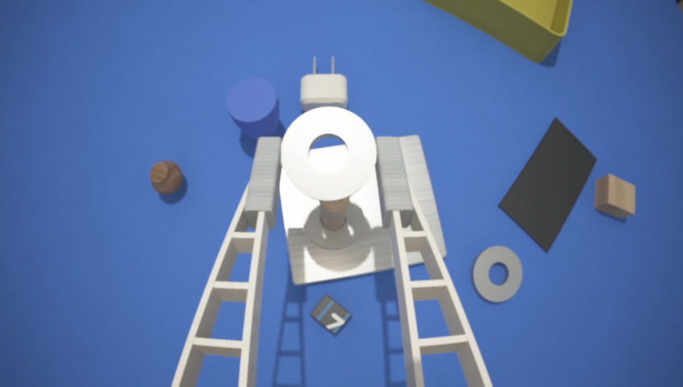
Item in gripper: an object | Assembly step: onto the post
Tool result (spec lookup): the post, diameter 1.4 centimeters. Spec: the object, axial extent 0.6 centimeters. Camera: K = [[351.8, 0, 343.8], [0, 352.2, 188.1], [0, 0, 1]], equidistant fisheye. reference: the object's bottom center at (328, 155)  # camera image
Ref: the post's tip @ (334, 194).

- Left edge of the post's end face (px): (322, 194)
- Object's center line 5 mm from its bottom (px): (328, 152)
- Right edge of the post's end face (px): (345, 195)
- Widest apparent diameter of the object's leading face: 92 px
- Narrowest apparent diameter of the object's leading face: 89 px
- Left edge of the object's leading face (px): (283, 155)
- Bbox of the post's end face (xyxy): [322, 183, 345, 206]
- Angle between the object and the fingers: 56 deg
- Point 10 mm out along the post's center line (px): (334, 188)
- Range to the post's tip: 15.2 cm
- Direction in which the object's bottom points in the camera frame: [-0.01, 0.13, 0.99]
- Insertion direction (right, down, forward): [-0.04, 0.26, 0.96]

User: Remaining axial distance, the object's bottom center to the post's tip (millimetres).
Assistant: Unclear from nearly end-on: roughly 11 to 27 mm. A side view would help.
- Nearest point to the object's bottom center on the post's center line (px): (335, 183)
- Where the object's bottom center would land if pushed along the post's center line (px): (328, 169)

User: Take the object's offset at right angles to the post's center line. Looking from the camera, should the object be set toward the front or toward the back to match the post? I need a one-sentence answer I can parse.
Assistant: It should be set toward the front.

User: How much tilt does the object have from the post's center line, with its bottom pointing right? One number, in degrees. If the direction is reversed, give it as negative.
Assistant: 2

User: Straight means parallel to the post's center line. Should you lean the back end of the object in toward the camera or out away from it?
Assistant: away

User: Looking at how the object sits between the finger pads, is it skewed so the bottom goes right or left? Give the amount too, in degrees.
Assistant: Right, 2 deg

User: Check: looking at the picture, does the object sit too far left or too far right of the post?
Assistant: Too far left

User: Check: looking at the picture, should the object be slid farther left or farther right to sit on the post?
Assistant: Farther right
